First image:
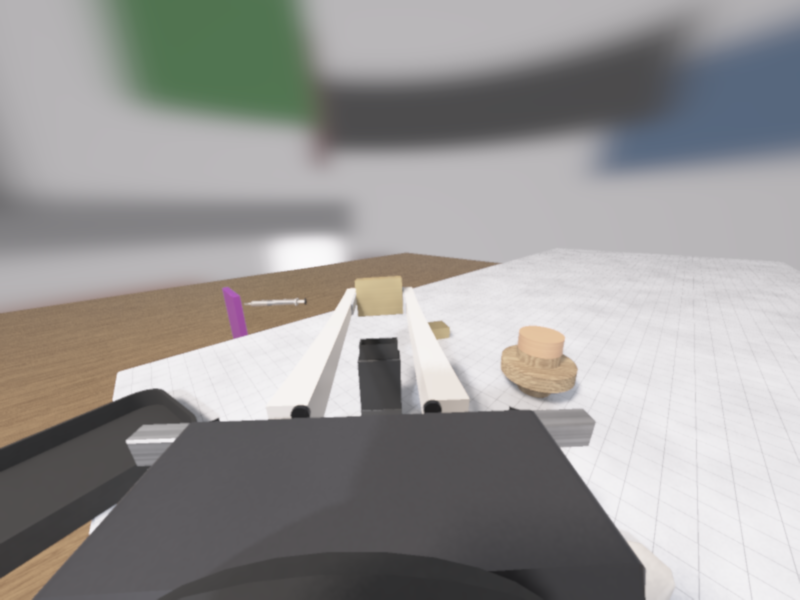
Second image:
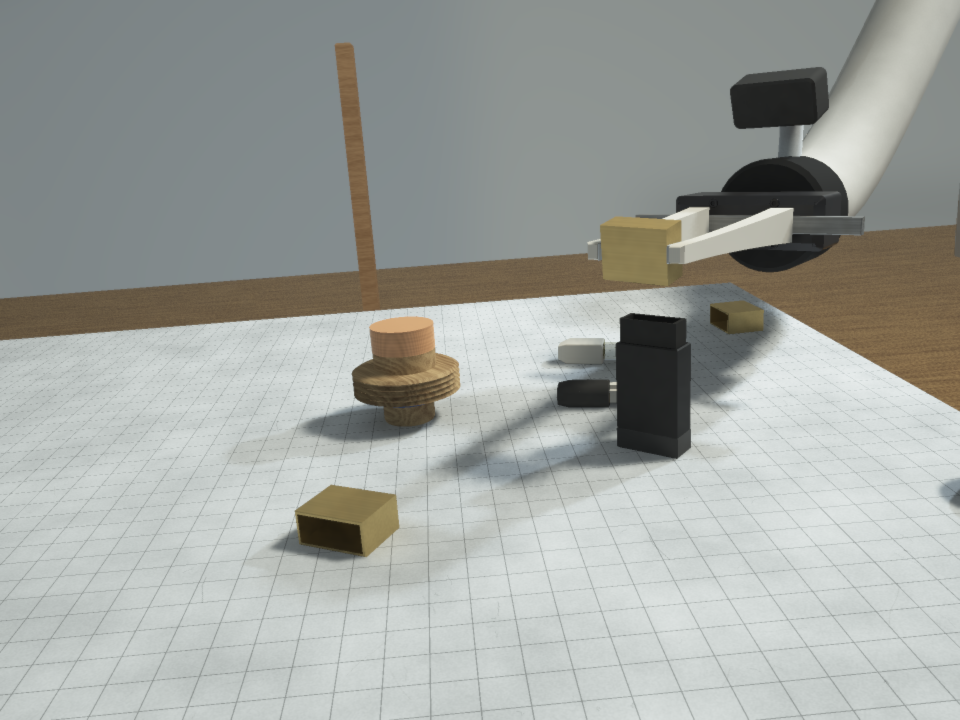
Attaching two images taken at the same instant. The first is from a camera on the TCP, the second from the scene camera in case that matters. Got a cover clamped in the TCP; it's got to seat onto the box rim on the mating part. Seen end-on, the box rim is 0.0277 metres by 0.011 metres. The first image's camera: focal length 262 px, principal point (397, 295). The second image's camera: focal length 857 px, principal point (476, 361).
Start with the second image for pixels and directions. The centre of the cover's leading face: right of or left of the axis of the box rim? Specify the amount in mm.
Left, 4.3 mm

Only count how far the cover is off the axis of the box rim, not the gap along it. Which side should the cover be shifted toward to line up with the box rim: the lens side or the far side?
the far side

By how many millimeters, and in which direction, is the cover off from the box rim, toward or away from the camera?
3.1 mm toward the camera

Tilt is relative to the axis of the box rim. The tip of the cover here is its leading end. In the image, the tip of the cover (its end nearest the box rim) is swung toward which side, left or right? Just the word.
right

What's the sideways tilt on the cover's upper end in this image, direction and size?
Left, 2°

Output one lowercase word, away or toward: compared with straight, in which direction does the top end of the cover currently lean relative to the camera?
toward

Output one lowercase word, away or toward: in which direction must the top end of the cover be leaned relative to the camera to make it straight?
away

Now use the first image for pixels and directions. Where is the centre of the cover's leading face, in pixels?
(381, 313)

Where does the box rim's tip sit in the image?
(378, 341)

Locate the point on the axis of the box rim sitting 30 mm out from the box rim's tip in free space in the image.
(376, 301)

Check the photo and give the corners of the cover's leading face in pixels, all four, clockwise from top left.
(360, 312), (402, 309), (403, 314), (357, 317)

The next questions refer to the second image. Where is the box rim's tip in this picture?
(652, 318)

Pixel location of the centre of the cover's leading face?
(642, 277)

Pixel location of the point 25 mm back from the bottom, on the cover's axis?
(640, 223)

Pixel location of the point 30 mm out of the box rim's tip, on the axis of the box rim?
(652, 252)

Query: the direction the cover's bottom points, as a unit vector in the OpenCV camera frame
[0.12, 0.91, 0.40]

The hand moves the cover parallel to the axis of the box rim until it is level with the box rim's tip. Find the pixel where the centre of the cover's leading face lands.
(642, 320)

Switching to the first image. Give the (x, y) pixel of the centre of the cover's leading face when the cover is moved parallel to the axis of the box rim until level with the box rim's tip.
(382, 338)

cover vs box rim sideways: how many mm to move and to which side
2.7 mm, left

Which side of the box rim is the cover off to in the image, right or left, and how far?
Right, 2.7 mm
